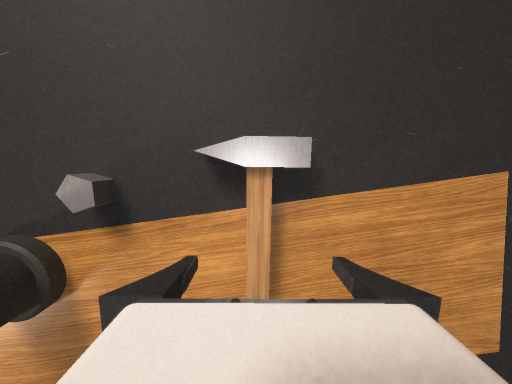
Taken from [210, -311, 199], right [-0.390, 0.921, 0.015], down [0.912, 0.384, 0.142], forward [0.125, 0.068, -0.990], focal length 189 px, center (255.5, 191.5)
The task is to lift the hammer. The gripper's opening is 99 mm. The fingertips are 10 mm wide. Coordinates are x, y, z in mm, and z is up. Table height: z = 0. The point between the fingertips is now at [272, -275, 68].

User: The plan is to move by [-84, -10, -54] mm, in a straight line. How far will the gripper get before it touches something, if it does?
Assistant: About 84 mm

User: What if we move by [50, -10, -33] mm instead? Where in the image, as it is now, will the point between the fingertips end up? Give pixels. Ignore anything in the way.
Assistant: [231, 286]

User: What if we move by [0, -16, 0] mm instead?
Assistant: [245, 254]
